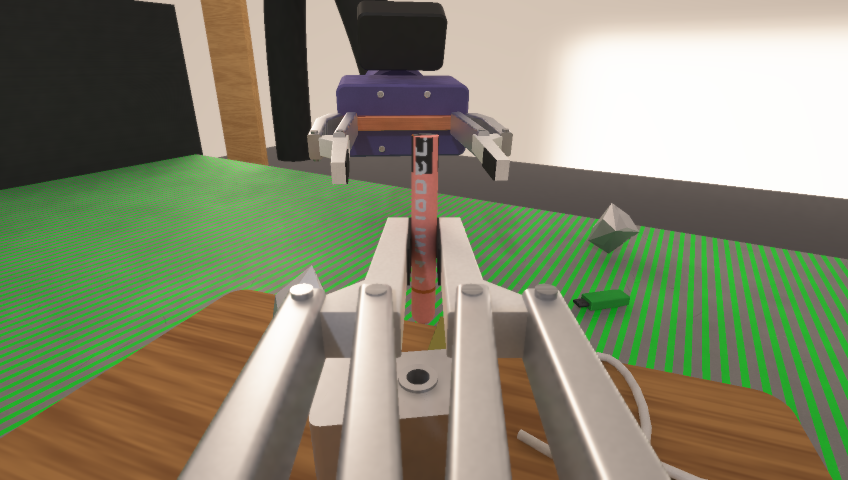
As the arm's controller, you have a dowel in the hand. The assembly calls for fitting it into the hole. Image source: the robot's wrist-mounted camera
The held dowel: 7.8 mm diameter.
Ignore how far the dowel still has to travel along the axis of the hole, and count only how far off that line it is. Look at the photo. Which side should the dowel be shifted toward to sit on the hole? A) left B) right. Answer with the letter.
A
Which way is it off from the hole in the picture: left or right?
Right
